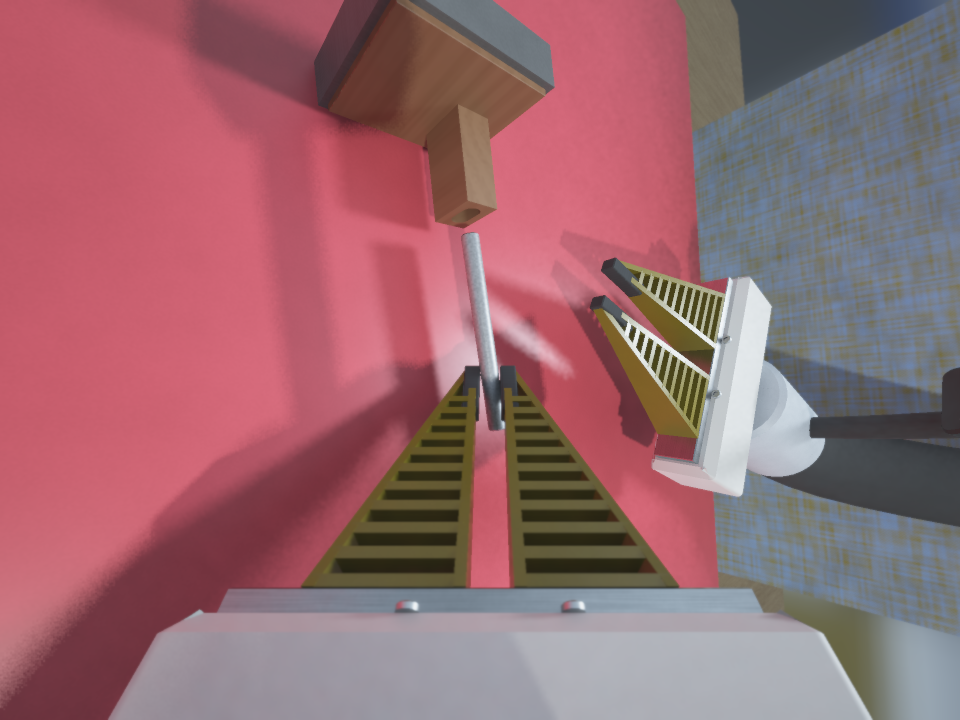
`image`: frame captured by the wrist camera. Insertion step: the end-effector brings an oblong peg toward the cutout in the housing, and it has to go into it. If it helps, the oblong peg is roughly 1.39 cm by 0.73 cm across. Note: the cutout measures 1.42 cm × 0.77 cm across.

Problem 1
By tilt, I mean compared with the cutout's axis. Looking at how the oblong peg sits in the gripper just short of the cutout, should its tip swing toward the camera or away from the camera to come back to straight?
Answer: Its tip should swing 3° away from the camera.
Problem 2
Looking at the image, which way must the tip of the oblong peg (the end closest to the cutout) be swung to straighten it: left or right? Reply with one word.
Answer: right
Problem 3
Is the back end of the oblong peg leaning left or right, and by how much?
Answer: Right, 2°
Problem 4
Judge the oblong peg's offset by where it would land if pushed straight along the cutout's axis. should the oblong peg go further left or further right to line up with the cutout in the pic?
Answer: further left
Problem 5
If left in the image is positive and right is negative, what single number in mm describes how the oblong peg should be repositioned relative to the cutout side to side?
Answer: +1 mm
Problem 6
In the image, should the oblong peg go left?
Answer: Yes
